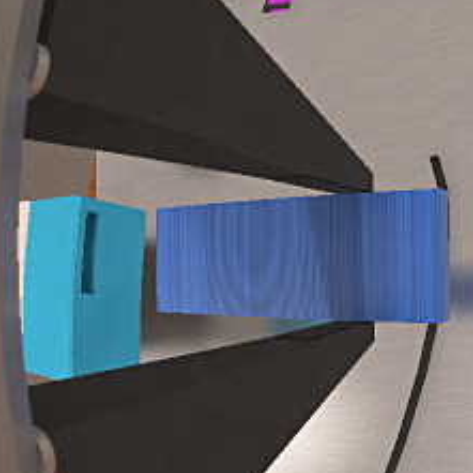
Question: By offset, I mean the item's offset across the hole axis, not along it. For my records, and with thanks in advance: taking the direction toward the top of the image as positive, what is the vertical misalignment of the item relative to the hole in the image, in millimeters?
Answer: -3.1 mm
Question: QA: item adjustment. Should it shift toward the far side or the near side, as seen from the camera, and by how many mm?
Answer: Far side, 13.5 mm
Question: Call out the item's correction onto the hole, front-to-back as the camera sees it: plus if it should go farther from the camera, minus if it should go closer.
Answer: +13.5 mm
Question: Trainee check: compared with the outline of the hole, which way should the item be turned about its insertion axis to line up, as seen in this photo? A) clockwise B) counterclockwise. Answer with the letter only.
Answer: A
